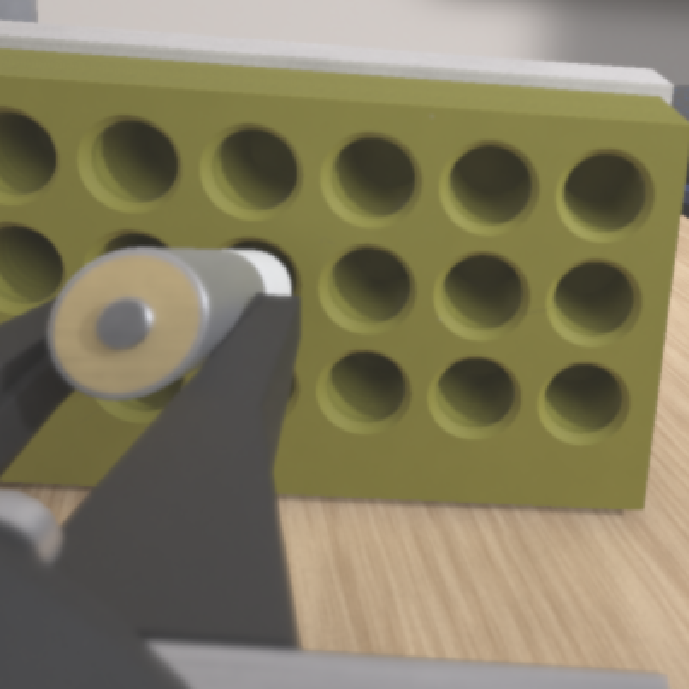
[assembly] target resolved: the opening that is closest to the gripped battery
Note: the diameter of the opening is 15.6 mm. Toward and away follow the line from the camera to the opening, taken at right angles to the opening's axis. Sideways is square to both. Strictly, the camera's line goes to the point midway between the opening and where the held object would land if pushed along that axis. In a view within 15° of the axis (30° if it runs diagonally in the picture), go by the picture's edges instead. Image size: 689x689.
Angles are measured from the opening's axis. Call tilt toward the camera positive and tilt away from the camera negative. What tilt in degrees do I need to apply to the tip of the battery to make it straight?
+25°

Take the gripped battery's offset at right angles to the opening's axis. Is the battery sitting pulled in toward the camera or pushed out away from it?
Pulled in toward the camera, 4.9 mm.

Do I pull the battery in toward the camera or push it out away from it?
Push it out away from the camera, 4.9 mm.
